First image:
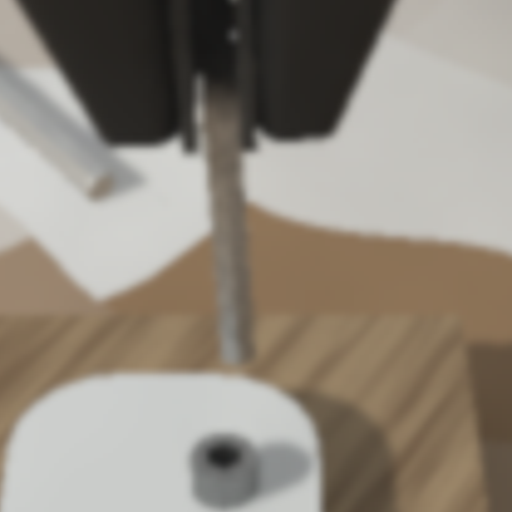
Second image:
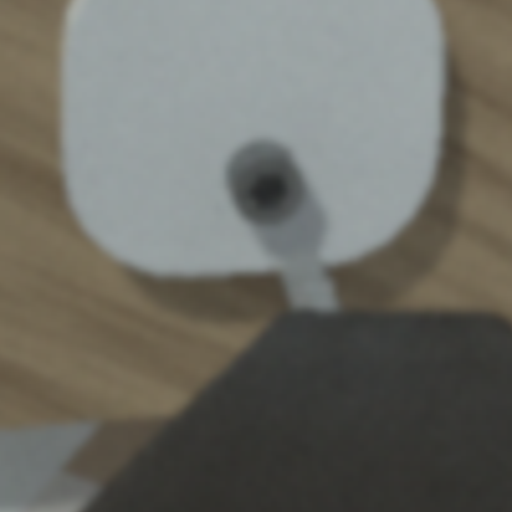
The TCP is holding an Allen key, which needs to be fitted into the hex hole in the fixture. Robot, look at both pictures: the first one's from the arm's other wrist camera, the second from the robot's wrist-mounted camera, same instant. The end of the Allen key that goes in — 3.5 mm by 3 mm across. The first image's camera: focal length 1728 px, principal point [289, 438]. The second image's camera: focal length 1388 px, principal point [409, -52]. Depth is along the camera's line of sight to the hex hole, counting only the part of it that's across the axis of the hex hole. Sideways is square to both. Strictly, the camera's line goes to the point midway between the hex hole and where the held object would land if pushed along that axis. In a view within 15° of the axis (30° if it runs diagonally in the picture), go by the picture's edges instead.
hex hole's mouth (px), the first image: [223, 455]
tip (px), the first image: [239, 355]
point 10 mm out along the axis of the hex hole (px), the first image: [222, 377]
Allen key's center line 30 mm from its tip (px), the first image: [218, 79]
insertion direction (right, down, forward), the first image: [-0.02, 0.72, 0.69]
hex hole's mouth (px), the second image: [269, 191]
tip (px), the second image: [302, 266]
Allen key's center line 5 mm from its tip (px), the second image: [311, 292]
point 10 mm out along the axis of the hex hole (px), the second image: [290, 238]
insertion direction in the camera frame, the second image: [-0.26, -0.21, 0.94]
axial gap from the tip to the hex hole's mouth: 12.1 mm
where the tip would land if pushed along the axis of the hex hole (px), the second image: [276, 207]
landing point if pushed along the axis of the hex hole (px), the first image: [239, 450]
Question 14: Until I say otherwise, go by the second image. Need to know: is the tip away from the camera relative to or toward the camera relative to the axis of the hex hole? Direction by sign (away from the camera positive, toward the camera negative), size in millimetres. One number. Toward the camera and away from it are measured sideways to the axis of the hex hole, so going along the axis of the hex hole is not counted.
1.6
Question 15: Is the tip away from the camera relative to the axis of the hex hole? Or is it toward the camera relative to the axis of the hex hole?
away
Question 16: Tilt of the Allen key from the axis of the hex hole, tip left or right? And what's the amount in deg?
right, 1.9°
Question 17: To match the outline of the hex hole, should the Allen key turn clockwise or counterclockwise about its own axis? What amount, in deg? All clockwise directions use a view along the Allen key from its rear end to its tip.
Hard to tell from this view: somewhere between 25.0° clockwise and 8.0° counterclockwise. A closer look or another angle would help.
